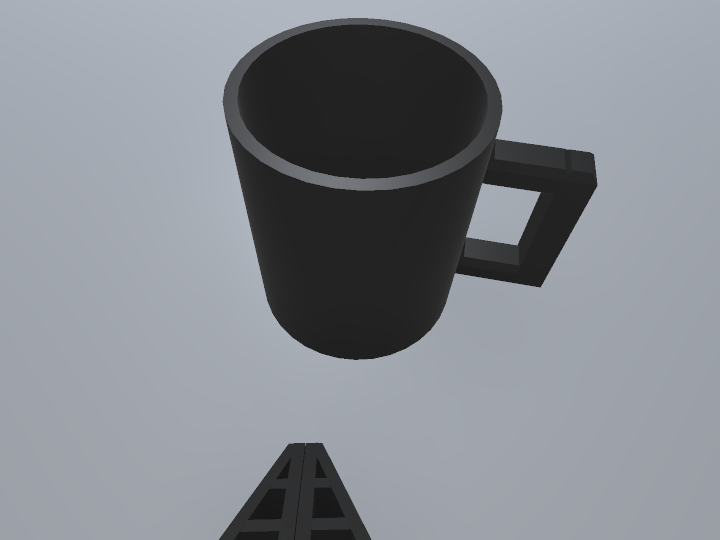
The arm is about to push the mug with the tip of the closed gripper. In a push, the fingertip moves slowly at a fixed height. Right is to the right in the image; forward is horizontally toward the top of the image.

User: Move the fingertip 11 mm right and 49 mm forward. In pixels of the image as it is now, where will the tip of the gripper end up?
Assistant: (350, 308)

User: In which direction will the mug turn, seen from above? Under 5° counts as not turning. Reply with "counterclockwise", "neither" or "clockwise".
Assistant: neither
